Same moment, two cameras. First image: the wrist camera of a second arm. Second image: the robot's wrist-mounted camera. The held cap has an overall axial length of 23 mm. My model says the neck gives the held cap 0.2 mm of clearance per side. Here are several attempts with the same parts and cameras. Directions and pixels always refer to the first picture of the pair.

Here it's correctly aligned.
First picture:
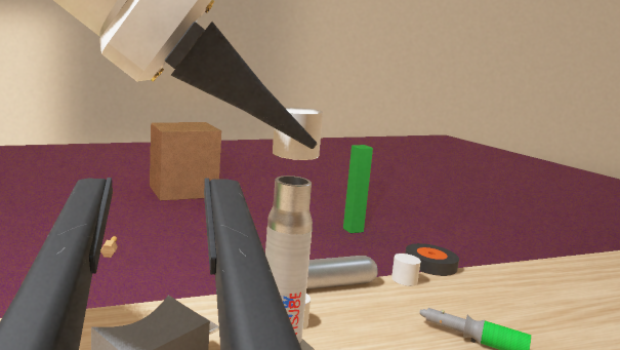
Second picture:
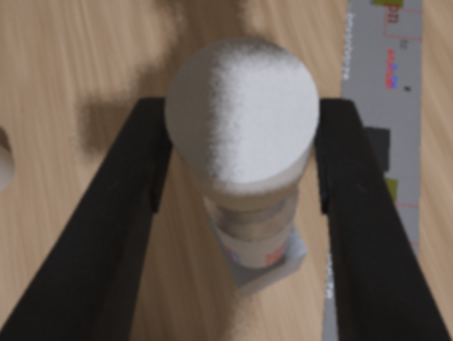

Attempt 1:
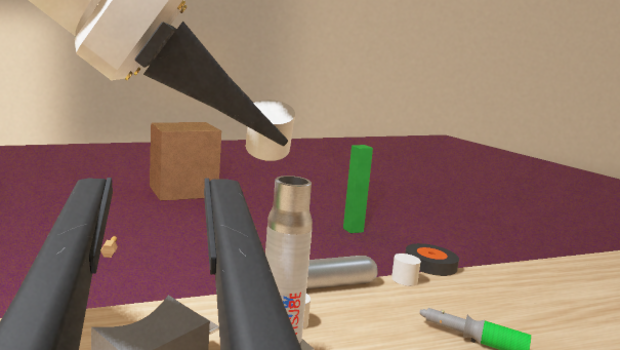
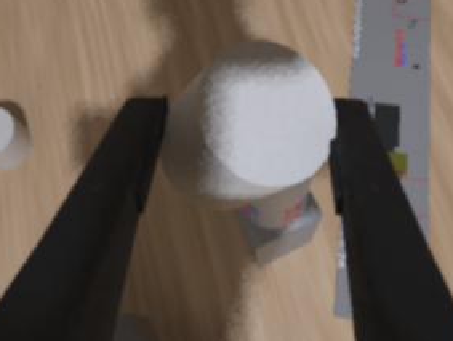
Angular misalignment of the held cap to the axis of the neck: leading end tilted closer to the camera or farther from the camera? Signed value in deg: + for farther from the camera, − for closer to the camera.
24

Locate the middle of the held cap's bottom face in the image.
(267, 147)

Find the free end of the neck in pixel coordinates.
(293, 180)

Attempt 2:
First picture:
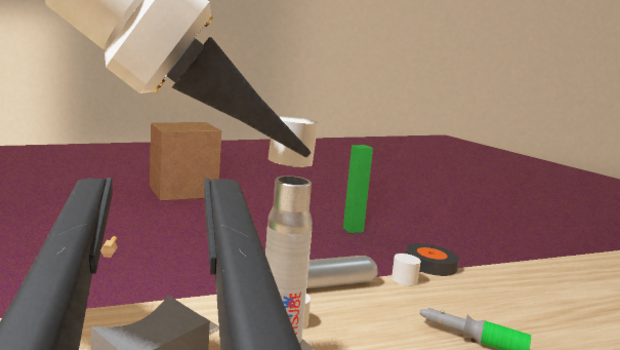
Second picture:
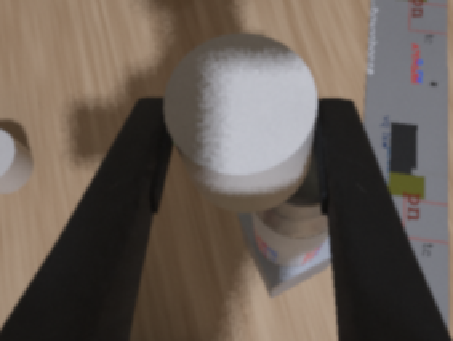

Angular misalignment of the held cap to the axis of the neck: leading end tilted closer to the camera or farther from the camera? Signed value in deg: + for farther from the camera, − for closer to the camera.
-2

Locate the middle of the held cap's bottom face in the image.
(289, 161)

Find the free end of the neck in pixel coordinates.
(293, 180)

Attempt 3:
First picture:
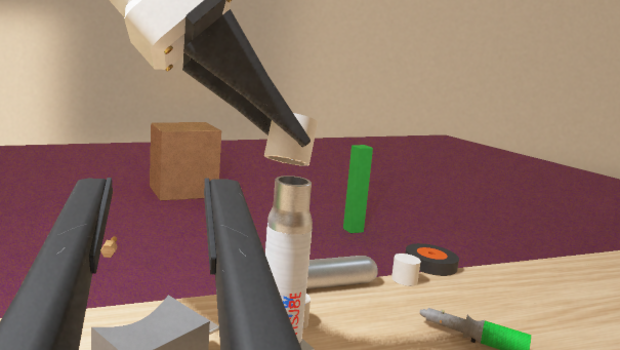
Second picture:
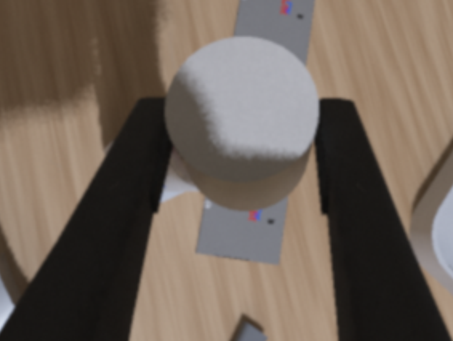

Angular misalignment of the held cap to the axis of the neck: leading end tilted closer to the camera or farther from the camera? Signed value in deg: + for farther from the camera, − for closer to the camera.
-21

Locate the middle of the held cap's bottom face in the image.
(286, 160)

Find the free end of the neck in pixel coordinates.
(293, 180)

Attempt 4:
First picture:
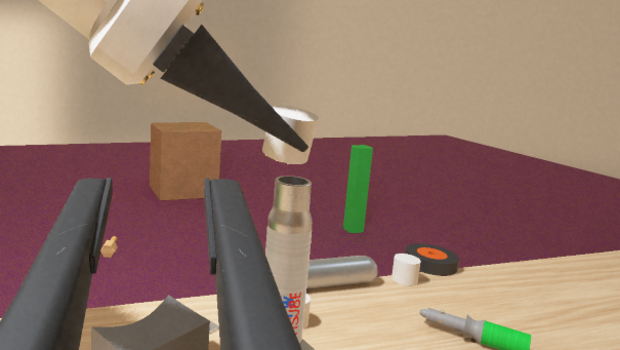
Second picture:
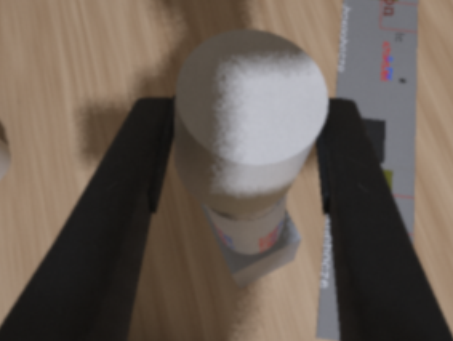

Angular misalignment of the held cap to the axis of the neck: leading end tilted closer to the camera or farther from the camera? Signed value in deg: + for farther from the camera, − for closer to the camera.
7

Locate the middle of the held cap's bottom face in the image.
(284, 155)

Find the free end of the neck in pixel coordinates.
(293, 180)
